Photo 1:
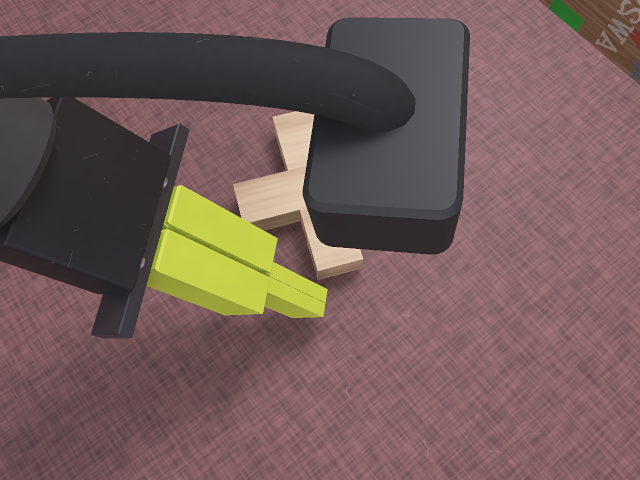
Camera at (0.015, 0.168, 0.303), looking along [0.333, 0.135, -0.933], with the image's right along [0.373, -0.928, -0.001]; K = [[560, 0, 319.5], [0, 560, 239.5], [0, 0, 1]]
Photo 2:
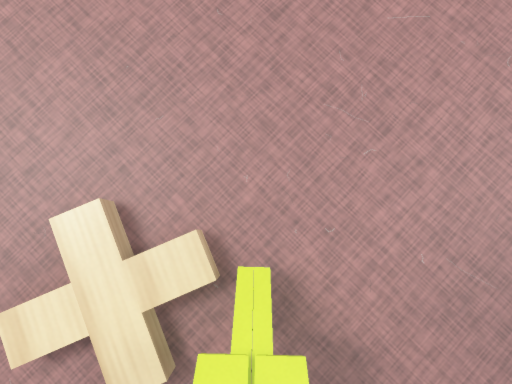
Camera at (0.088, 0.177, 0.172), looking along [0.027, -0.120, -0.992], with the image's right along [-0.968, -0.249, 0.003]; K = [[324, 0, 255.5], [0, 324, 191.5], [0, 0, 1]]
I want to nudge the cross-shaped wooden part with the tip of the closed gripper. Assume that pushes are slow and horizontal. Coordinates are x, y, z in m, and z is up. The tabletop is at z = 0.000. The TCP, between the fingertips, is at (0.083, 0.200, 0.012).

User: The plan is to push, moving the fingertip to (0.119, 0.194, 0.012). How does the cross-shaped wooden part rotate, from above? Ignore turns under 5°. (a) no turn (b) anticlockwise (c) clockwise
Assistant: b

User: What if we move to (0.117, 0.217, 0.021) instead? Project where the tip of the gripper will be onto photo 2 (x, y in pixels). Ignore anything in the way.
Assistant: (172, 302)
